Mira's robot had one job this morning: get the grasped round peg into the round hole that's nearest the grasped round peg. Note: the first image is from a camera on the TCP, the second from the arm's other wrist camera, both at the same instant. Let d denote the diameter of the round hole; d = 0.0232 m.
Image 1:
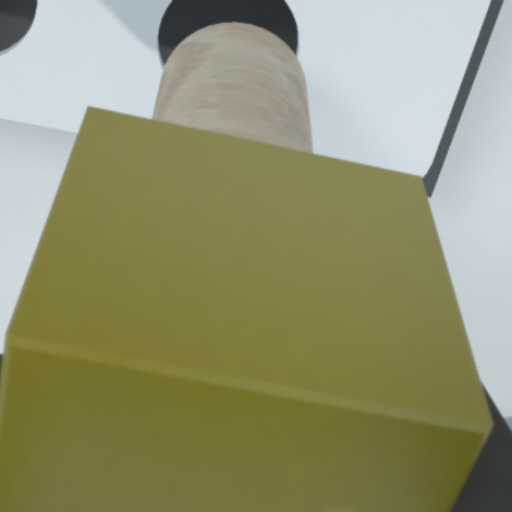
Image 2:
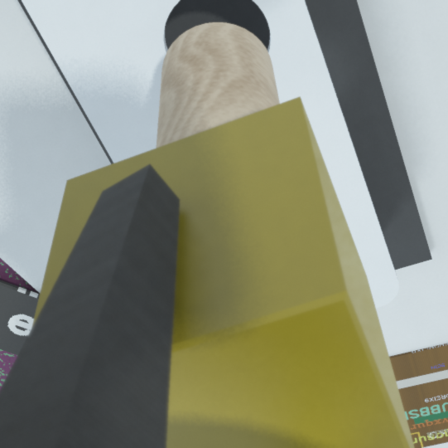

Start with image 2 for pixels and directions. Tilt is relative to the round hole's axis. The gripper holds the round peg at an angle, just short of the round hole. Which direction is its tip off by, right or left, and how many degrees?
Left, 2.5 degrees
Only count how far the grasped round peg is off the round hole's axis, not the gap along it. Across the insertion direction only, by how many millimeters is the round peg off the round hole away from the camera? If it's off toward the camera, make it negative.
-0.8 mm
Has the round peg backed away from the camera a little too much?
No
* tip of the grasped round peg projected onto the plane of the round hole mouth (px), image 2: (219, 36)
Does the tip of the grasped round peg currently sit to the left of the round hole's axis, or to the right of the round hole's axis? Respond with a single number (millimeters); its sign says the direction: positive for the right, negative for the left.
0.4
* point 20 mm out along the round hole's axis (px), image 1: (230, 90)
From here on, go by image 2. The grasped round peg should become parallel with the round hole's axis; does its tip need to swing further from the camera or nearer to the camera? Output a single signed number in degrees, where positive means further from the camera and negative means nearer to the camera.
1.1
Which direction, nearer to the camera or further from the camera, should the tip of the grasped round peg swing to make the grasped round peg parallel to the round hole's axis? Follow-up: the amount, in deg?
1.1° further
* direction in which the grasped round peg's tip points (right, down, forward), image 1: [0.03, -0.57, 0.82]
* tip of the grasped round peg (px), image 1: (233, 95)
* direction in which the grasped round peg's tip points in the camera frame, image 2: [-0.07, -0.61, 0.79]
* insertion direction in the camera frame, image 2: [-0.02, -0.59, 0.80]
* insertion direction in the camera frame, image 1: [-0.02, -0.55, 0.84]
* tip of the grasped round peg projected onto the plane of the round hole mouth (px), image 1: (231, 50)
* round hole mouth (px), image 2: (217, 40)
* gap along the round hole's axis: 19.5 mm
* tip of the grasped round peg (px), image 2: (217, 75)
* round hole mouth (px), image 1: (228, 45)
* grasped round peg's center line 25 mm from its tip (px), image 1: (228, 174)
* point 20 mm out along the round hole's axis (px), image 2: (215, 80)
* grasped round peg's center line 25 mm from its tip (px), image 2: (221, 142)
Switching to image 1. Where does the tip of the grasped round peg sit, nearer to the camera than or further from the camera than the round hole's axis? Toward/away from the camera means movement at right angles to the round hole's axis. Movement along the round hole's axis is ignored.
further
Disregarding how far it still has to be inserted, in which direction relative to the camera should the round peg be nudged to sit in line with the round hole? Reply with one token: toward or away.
toward
